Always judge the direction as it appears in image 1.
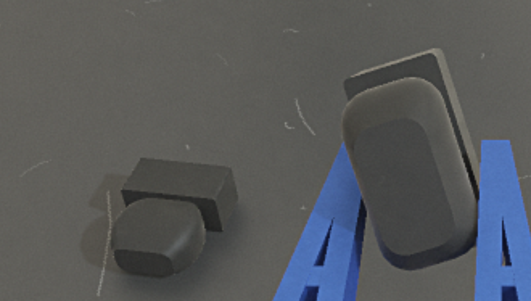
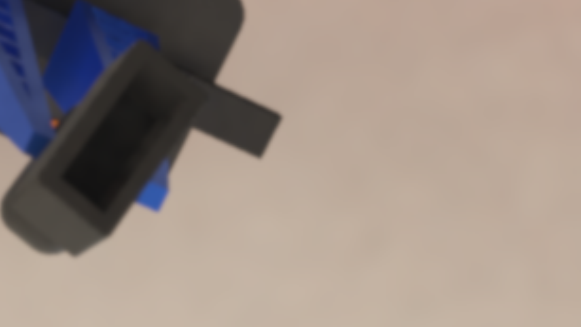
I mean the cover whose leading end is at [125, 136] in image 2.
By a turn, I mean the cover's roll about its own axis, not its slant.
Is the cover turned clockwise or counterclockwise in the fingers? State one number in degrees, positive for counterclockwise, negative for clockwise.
17

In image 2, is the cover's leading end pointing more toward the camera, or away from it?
toward

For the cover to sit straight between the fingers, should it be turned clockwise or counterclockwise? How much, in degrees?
clockwise, 17°
